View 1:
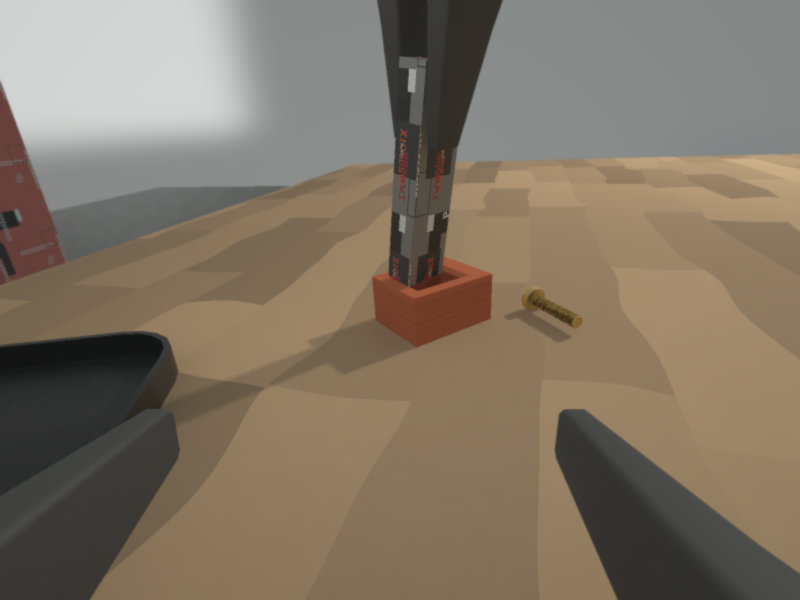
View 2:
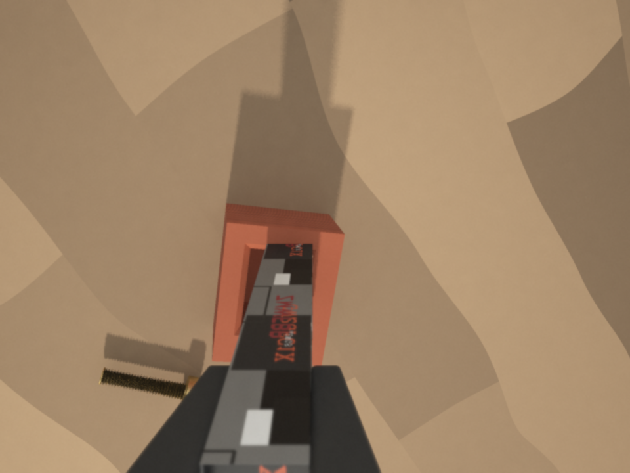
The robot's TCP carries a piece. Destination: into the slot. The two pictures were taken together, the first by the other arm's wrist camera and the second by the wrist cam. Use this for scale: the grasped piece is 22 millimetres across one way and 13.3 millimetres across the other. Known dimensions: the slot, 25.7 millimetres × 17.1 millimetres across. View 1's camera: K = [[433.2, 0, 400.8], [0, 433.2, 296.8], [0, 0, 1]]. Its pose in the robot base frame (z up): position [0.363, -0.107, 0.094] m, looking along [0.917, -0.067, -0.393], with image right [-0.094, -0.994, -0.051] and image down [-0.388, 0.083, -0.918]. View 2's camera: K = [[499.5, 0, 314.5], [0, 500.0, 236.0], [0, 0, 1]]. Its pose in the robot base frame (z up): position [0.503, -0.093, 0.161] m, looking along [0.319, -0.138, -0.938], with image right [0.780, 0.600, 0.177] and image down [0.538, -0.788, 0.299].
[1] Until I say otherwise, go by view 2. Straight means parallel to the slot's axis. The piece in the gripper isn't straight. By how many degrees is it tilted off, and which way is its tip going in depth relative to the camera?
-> 3°, tip away from the camera
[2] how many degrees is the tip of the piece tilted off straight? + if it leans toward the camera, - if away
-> -3°
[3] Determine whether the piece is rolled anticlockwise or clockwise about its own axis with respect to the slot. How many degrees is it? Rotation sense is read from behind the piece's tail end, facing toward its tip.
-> 9 degrees anticlockwise
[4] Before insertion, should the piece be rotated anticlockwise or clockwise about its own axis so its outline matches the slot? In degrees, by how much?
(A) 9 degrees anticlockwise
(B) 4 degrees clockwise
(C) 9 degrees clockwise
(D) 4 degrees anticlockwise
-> C
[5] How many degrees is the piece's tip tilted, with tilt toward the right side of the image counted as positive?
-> 10°
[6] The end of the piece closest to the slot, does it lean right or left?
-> It leans right.
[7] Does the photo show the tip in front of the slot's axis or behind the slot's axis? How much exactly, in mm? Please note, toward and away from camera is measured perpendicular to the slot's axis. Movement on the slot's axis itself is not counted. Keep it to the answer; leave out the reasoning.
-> 3.6 mm in front
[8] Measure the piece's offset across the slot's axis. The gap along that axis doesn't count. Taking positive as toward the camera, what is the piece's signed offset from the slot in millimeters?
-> +3.6 mm
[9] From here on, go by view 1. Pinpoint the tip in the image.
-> (415, 274)
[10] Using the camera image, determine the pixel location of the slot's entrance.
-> (430, 276)
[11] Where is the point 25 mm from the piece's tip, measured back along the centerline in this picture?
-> (419, 223)
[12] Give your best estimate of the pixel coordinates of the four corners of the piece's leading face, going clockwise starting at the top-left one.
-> (388, 275), (421, 262), (441, 273), (408, 287)
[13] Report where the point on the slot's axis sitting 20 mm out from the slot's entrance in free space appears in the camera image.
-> (428, 234)
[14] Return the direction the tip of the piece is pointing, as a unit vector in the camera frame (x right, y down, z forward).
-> [-0.06, 0.85, 0.52]
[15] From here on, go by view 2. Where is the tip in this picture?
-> (290, 279)
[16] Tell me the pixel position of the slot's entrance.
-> (274, 293)
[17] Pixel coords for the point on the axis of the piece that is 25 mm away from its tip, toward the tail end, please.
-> (285, 316)
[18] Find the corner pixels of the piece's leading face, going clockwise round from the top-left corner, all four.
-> (266, 243), (312, 243), (312, 312), (268, 312)
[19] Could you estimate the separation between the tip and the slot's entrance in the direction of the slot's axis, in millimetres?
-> 1.5
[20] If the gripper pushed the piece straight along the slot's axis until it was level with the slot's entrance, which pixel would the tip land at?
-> (289, 277)
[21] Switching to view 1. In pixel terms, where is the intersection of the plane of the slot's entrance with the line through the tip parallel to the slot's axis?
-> (415, 277)
